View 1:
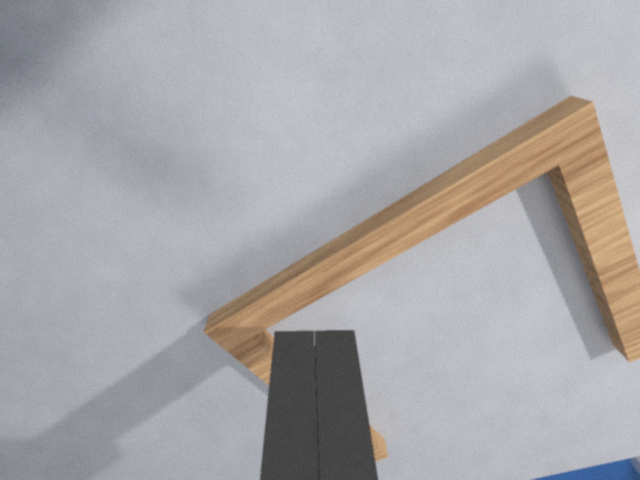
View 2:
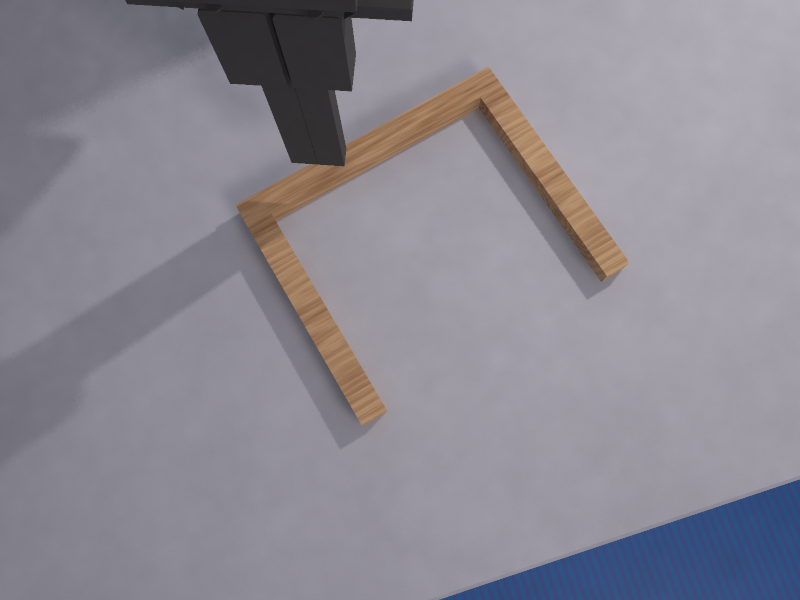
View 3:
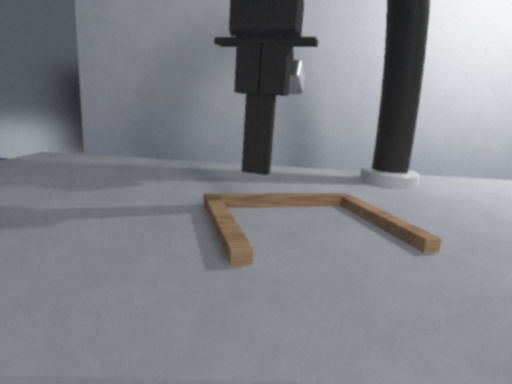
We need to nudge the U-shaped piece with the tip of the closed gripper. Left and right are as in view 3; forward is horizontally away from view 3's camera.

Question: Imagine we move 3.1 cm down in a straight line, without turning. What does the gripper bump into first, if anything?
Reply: The U-shaped piece
